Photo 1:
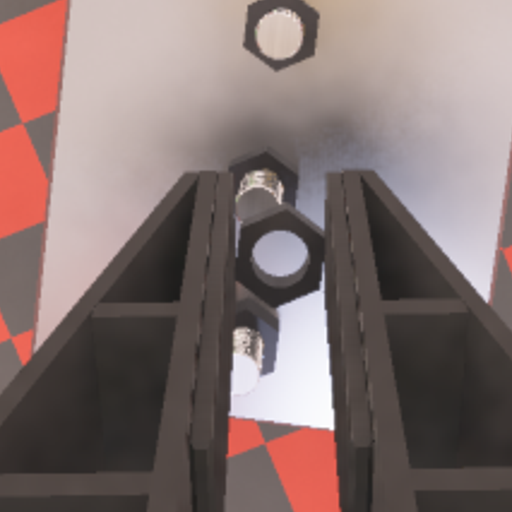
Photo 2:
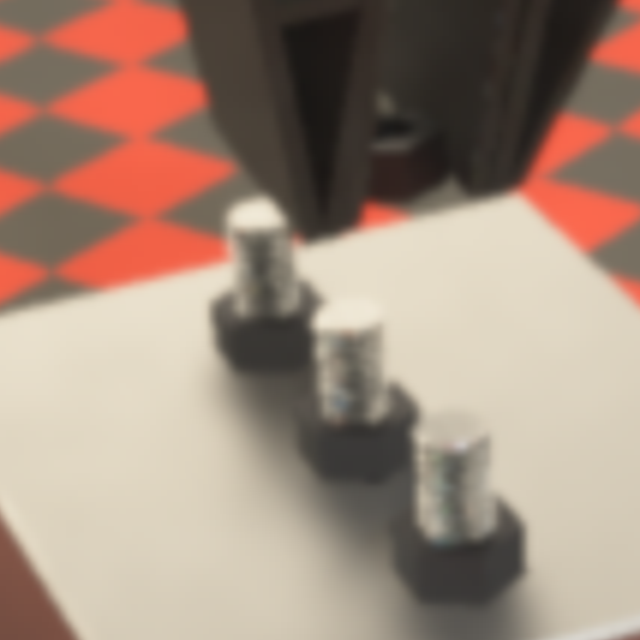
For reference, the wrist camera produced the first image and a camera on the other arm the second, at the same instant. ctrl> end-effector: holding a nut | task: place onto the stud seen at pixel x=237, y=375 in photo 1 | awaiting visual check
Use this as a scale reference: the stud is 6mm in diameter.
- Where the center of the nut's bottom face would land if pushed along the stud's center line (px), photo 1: (283, 222)
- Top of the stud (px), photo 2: (450, 426)
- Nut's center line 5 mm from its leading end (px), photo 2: (378, 130)
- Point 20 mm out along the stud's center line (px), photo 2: (436, 198)
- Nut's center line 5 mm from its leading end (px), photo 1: (280, 258)
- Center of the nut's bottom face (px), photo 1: (280, 248)
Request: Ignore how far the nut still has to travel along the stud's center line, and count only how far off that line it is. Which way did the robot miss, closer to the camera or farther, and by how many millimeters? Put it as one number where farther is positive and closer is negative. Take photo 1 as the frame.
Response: -20.7 mm
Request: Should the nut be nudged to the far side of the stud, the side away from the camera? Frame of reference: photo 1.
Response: Yes
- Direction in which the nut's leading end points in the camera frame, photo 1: [-0.01, -0.01, 1.00]
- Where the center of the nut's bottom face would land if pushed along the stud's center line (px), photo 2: (392, 311)
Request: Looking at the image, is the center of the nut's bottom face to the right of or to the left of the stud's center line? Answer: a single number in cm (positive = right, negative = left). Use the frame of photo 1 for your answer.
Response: 0.28
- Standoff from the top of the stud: 1.15 cm
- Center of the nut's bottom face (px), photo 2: (382, 187)
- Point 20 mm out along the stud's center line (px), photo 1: (223, 452)
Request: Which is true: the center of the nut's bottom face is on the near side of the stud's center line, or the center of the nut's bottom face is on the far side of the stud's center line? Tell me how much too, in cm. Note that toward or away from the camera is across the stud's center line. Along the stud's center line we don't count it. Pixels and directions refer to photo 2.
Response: 2.04 cm to the far side
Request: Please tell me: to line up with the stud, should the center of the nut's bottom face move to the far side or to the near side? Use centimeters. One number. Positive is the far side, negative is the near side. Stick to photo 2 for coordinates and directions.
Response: -2.04
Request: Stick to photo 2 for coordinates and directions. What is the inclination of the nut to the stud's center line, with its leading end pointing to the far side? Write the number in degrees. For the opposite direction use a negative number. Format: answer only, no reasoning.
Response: -5
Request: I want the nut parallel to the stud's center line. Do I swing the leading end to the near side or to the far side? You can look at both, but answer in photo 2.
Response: Far side
